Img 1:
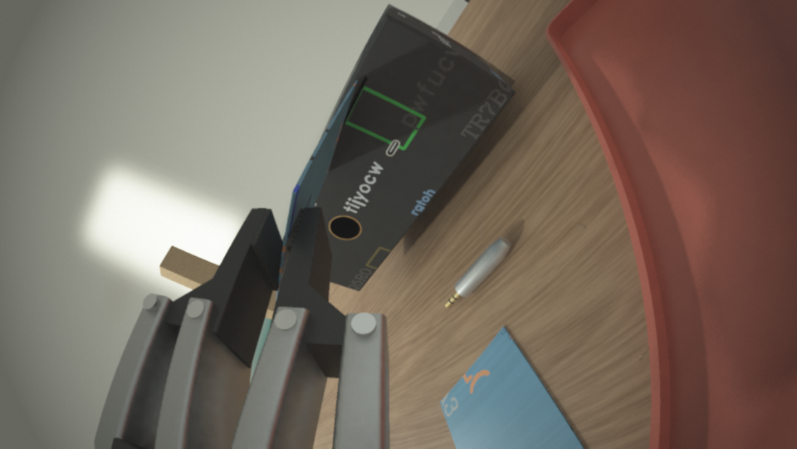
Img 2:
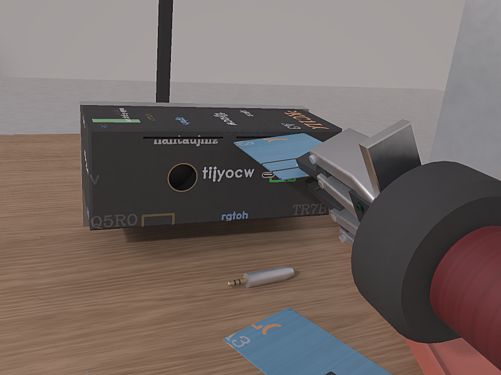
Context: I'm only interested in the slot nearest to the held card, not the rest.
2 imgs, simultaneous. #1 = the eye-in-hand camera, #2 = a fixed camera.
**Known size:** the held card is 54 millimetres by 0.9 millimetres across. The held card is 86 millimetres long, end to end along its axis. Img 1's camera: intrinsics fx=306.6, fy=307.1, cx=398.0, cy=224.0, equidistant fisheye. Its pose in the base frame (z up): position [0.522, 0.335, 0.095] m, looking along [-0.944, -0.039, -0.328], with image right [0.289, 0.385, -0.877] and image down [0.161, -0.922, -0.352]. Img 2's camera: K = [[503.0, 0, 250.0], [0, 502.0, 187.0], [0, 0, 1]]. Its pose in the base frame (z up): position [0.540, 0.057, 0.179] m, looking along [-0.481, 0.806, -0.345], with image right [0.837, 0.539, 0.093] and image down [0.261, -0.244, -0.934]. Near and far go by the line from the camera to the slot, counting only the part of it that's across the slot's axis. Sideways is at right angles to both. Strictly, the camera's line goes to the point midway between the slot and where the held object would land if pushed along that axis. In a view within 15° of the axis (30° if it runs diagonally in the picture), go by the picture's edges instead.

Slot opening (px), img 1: (342, 125)
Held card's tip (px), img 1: (340, 129)
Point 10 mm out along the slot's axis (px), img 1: (338, 133)
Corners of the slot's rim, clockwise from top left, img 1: (364, 78), (366, 79), (324, 165), (322, 164)
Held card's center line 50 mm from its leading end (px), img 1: (312, 188)
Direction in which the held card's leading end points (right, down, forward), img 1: [0.05, -0.67, 0.74]
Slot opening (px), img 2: (272, 137)
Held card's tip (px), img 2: (269, 138)
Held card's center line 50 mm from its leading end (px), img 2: (299, 156)
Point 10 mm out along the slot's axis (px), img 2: (278, 141)
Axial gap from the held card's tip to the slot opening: 1 mm
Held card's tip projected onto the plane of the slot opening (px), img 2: (269, 137)
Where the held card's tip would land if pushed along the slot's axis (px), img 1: (340, 129)

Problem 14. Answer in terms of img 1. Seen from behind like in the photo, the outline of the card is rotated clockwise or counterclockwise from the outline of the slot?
counterclockwise

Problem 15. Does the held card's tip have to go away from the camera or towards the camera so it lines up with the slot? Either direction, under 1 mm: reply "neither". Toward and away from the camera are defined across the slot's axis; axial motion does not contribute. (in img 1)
Towards

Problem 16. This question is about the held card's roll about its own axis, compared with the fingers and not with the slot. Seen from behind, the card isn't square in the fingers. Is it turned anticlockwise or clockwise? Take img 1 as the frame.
clockwise

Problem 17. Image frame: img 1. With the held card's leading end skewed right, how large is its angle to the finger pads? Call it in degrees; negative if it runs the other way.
3

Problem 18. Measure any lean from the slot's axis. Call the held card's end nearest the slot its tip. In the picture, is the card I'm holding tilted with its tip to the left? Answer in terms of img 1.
No

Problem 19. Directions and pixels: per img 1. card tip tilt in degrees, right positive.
3

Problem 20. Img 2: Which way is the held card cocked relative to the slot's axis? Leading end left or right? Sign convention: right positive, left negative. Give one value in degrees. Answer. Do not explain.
0
